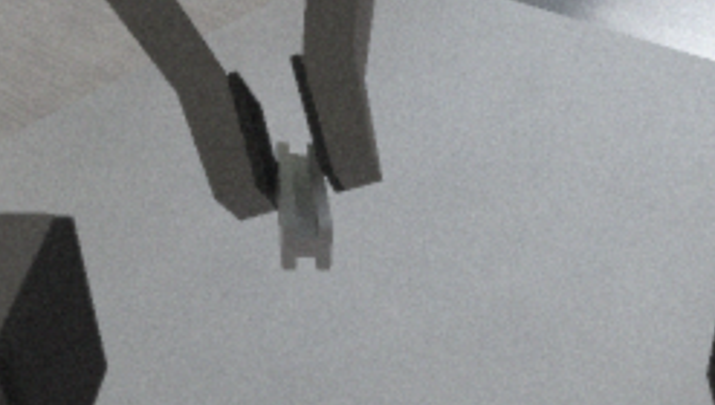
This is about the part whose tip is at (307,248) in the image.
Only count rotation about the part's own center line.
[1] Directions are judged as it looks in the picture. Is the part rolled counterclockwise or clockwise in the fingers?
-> clockwise
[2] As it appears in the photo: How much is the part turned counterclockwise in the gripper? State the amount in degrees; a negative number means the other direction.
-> -20
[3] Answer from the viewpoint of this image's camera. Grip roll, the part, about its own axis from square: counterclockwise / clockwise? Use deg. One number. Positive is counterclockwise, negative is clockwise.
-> -20
